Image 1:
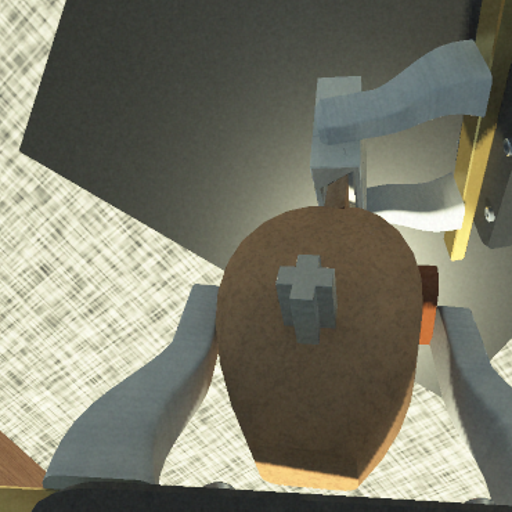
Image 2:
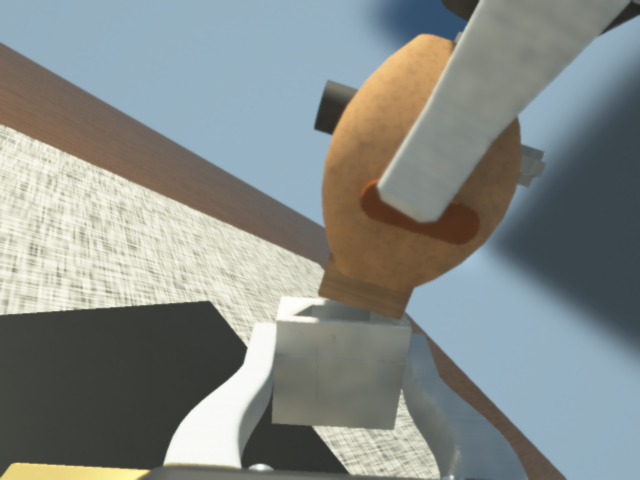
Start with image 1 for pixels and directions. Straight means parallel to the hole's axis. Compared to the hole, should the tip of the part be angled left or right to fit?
Left.
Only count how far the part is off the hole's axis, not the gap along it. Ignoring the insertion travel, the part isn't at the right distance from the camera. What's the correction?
Move it farther from the camera.
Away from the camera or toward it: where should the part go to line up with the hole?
Away from it
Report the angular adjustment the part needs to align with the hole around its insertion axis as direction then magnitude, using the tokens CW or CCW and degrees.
CCW 2
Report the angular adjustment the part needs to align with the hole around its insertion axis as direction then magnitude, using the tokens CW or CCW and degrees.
CCW 2
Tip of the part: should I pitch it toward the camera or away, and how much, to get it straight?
Toward, 12°
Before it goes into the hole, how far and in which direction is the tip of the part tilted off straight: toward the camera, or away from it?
12° away from the camera
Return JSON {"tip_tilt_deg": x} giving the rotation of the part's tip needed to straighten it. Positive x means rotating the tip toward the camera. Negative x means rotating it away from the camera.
{"tip_tilt_deg": 12}
